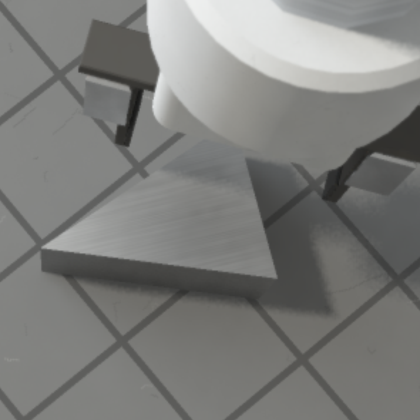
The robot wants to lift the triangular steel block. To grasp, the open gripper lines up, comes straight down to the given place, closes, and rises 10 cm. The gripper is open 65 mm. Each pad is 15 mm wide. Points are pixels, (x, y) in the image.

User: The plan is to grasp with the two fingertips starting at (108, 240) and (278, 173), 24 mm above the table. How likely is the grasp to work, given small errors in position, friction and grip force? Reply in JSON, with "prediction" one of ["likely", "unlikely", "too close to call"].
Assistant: {"prediction": "unlikely"}
